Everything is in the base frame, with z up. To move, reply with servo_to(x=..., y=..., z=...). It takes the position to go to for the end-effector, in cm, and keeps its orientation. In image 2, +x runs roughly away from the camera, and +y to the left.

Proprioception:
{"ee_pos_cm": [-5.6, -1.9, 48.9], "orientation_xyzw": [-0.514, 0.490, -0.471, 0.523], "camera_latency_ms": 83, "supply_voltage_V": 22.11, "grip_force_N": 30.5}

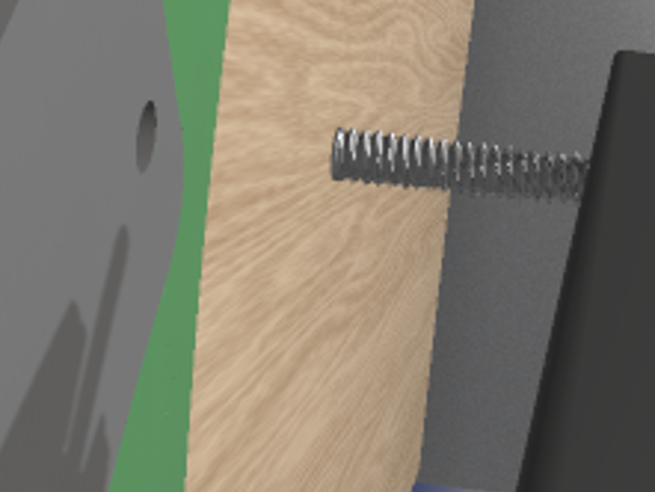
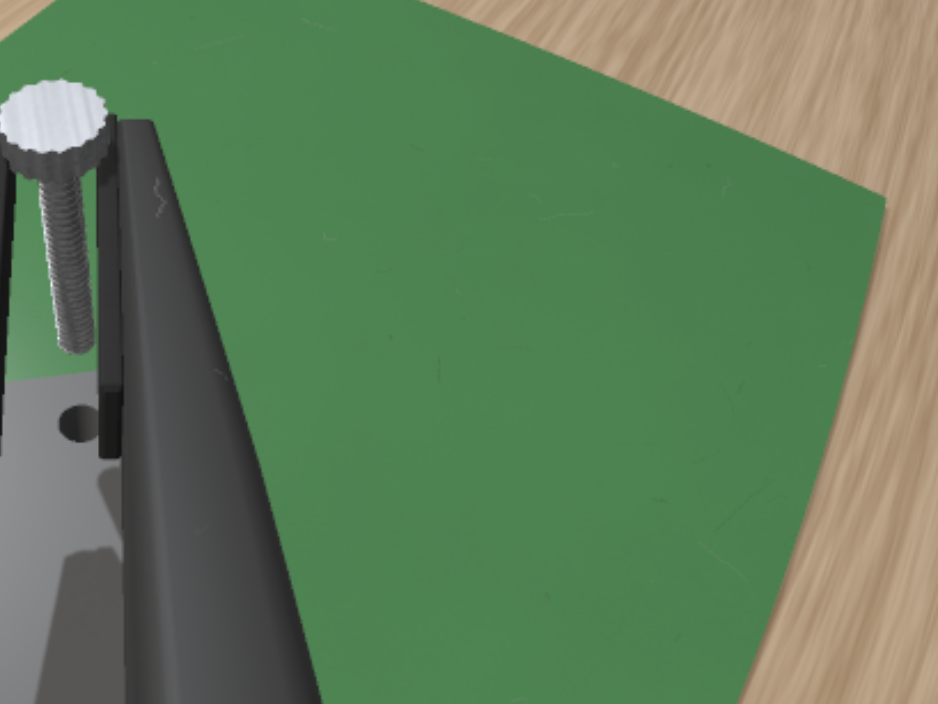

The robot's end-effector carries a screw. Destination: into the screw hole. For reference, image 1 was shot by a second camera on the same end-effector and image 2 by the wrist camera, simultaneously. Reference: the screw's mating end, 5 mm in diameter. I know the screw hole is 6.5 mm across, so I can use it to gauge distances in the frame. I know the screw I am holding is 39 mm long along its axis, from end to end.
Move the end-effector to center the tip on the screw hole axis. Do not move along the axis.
servo_to(x=-5.7, y=-1.9, z=48.9)
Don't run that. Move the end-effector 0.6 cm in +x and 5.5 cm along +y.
servo_to(x=-5.0, y=3.6, z=48.9)
